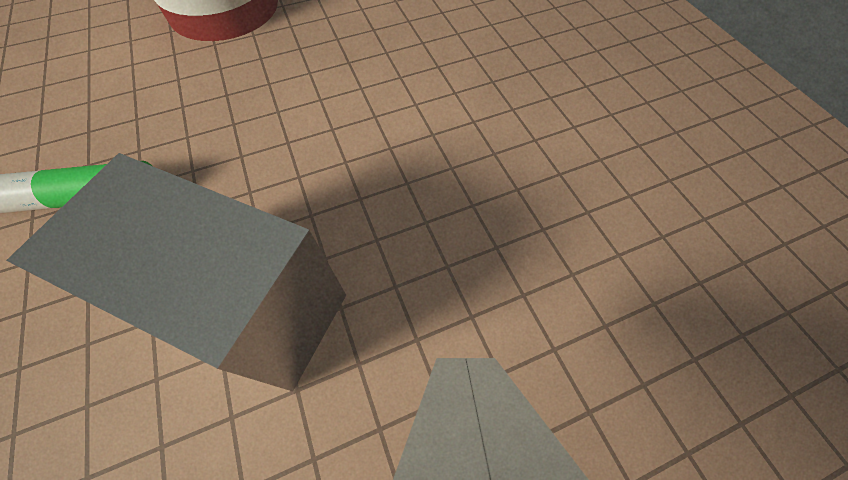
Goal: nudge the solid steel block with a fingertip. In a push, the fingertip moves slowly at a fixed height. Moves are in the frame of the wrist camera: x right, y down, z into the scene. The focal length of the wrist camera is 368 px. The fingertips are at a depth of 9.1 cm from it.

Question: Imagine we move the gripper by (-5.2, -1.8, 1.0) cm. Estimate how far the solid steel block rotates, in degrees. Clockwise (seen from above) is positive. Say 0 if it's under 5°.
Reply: 0

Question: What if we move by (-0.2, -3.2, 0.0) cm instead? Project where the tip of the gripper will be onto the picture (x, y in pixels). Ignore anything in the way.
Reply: (455, 246)
